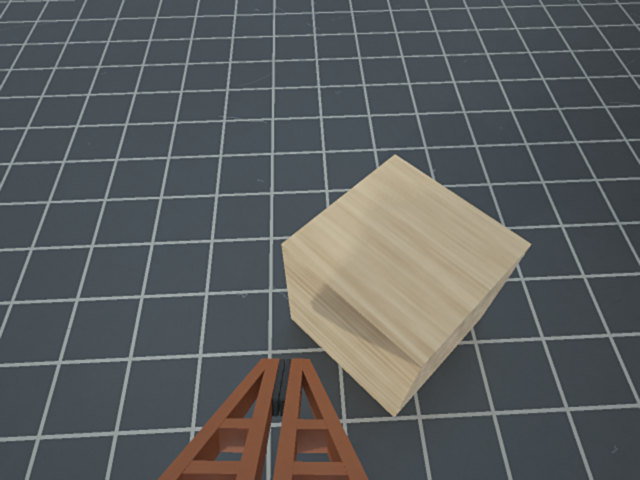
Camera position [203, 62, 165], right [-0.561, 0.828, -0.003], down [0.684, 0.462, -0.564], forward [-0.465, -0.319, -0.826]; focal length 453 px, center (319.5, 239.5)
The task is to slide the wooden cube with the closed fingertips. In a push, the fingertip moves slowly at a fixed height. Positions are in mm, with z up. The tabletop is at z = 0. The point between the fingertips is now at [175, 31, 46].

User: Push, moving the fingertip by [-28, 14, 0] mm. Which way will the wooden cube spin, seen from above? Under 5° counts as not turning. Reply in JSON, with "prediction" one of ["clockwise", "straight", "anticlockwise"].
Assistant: {"prediction": "anticlockwise"}

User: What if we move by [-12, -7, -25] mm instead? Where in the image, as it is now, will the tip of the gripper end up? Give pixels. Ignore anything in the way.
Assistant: [293, 350]

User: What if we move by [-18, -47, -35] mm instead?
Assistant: [220, 289]

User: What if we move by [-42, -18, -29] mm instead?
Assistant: [318, 273]
